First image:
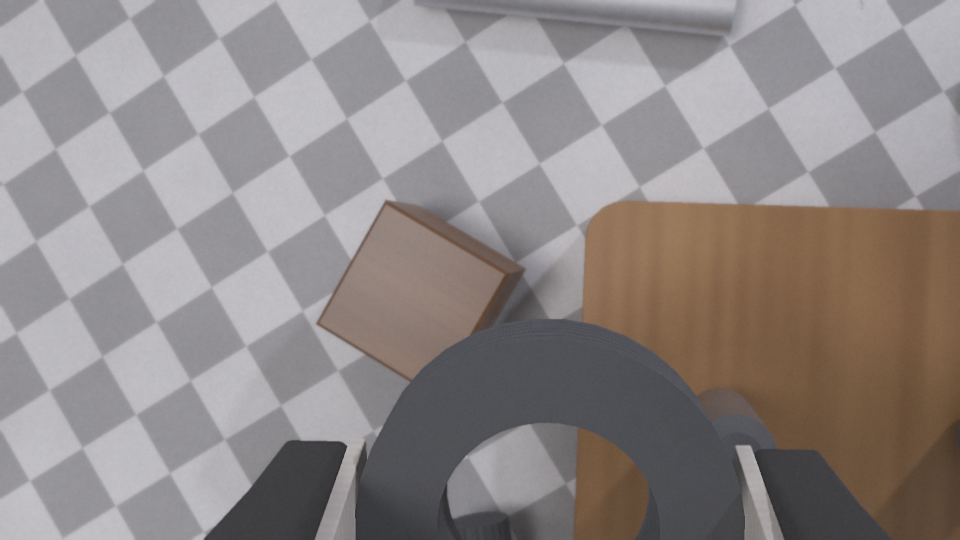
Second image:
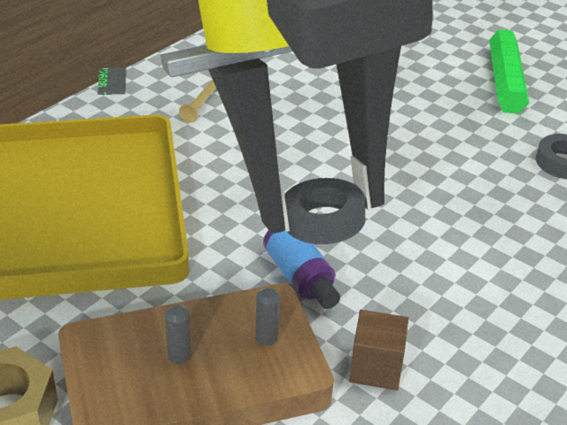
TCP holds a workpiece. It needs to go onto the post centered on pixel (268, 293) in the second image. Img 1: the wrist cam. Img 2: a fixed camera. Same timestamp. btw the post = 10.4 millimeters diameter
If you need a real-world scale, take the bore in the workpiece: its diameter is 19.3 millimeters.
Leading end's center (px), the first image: [547, 490]
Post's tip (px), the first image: [738, 456]
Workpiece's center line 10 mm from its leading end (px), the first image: [547, 530]
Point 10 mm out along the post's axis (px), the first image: [746, 473]
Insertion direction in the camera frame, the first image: [0.14, -0.03, 0.99]
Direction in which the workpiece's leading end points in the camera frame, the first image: [0.06, -0.15, 0.99]
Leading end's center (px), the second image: [324, 220]
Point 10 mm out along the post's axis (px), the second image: [268, 276]
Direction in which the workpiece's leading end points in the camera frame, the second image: [0.08, 0.82, 0.56]
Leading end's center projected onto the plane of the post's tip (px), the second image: [318, 289]
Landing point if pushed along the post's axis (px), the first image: [570, 420]
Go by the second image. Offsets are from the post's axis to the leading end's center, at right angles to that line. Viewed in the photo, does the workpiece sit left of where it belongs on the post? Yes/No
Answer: No
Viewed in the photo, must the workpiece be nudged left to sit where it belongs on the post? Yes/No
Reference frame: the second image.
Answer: Yes
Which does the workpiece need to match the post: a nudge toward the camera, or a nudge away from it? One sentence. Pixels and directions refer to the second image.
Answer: It needs a nudge toward the camera.
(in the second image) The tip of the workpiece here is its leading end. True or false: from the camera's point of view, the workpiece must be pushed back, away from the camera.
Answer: False
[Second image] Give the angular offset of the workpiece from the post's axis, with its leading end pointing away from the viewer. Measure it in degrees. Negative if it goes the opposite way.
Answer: -5
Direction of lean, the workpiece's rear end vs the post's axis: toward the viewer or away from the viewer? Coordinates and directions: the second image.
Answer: Away
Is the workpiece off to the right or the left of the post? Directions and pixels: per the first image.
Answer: It's off to the left.
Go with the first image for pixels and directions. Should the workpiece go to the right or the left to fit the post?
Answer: It should go to the right.
